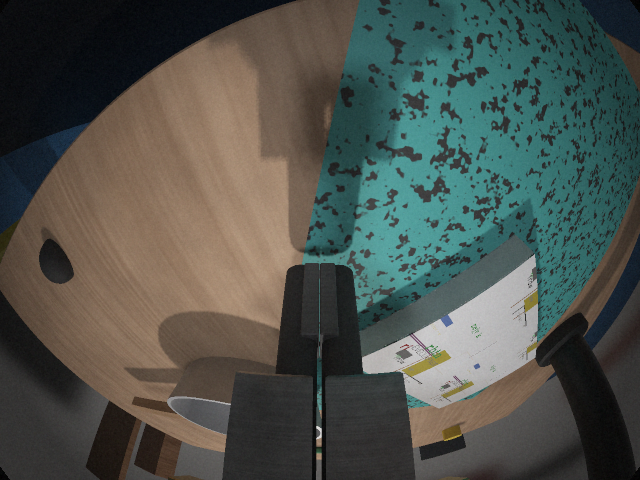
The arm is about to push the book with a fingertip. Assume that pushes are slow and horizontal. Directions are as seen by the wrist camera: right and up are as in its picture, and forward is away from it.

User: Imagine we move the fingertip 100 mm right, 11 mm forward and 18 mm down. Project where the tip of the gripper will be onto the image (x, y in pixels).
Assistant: (487, 299)

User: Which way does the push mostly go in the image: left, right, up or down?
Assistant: right

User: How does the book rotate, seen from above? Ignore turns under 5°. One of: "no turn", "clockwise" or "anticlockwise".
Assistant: clockwise

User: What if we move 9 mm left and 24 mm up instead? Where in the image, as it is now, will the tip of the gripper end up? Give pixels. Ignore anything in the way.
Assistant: (299, 226)
